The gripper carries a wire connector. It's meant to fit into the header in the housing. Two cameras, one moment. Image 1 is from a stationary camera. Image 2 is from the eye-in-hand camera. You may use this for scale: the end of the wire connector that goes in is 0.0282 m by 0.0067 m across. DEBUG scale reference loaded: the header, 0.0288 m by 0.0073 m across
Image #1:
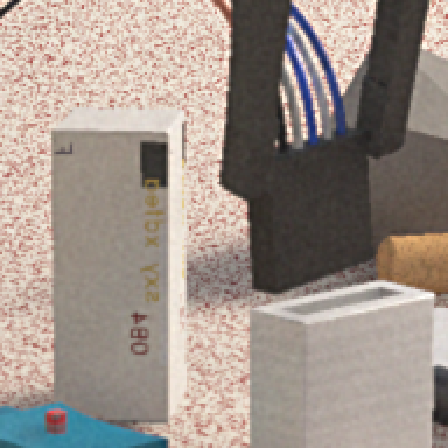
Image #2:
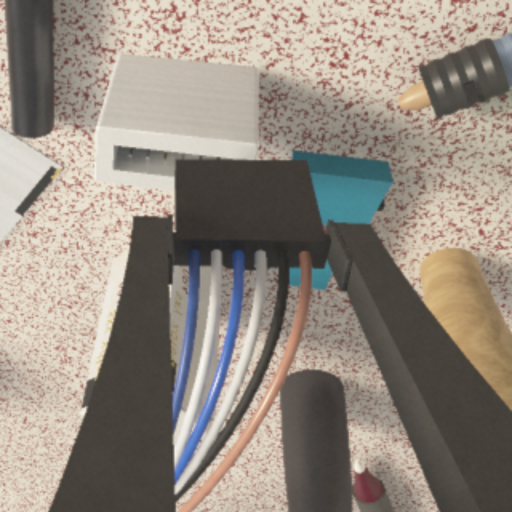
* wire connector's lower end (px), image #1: (313, 275)
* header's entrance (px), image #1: (343, 300)
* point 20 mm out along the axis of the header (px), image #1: (344, 204)
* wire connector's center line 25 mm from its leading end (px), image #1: (306, 152)
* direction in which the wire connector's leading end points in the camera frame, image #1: [0.08, 0.95, 0.31]
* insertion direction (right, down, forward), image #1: [0.01, 0.97, 0.26]
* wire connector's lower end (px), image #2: (239, 171)
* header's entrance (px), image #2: (173, 164)
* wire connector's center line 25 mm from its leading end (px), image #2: (248, 248)
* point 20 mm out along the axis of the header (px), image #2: (165, 218)
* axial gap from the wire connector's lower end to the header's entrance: 8.8 mm
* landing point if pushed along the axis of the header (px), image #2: (239, 148)
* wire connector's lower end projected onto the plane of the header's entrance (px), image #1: (313, 318)
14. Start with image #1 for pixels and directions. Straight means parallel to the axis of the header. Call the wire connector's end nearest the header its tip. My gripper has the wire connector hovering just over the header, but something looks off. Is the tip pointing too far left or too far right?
Too far right.
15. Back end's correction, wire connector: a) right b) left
a
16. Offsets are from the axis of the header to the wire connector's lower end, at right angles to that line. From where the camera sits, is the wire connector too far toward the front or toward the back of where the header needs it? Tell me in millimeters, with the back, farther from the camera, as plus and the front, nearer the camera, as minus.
-14.9 mm
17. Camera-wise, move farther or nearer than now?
Farther
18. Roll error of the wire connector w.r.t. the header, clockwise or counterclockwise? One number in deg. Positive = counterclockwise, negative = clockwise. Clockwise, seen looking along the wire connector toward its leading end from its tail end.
+4
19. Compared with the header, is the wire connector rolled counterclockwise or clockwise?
counterclockwise
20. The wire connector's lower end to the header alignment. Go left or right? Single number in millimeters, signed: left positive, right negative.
-6.0
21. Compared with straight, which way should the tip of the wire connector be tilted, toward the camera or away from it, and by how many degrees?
Toward the camera, 3°
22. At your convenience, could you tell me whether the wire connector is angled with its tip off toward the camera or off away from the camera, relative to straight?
Away
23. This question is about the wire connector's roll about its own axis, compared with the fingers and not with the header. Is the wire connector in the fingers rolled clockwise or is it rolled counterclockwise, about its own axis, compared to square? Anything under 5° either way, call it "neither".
neither
